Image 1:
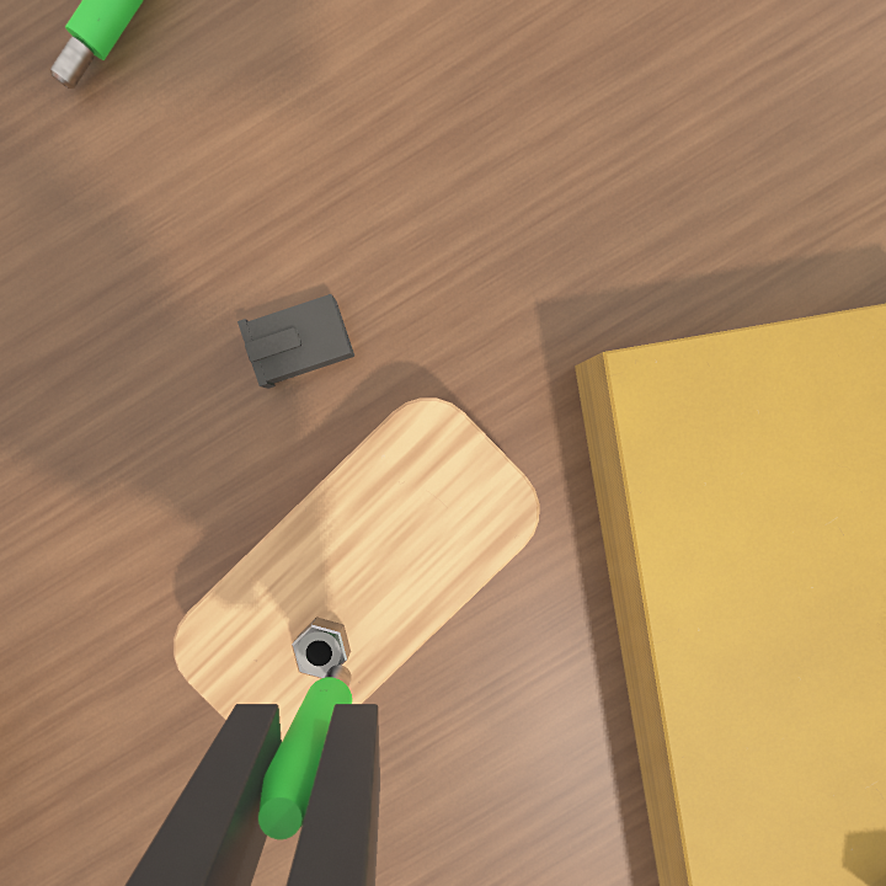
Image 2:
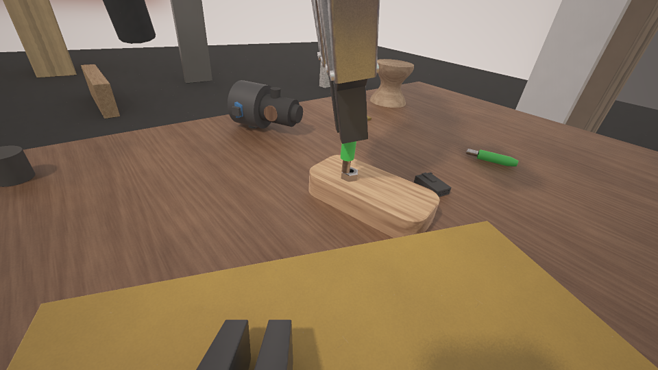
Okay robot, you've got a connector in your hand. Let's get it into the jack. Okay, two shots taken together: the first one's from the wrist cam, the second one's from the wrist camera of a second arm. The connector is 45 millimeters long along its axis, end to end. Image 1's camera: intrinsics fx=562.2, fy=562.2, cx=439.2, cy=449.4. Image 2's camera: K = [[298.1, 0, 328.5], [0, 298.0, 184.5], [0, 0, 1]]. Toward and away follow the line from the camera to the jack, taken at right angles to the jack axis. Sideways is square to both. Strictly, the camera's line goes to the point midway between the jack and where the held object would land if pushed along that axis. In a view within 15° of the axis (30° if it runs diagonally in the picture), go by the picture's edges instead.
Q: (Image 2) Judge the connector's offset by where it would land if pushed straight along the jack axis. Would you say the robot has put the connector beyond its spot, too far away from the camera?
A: No
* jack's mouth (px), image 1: (318, 653)
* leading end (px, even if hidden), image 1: (339, 675)
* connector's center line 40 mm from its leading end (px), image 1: (289, 795)
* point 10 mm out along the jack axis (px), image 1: (308, 672)
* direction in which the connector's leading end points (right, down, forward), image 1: [0.00, -0.03, 1.00]
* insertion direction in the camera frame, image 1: [0.00, -0.03, 1.00]
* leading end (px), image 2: (345, 172)
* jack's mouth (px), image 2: (349, 170)
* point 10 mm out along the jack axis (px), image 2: (351, 157)
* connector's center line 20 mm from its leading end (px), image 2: (348, 145)
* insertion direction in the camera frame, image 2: [-0.08, 0.84, 0.54]
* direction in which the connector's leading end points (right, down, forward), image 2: [-0.08, 0.84, 0.54]
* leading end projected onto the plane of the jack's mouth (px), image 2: (345, 174)
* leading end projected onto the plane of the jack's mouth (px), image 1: (340, 672)

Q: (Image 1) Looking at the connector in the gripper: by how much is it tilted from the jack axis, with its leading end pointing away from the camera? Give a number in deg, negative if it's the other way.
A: 0
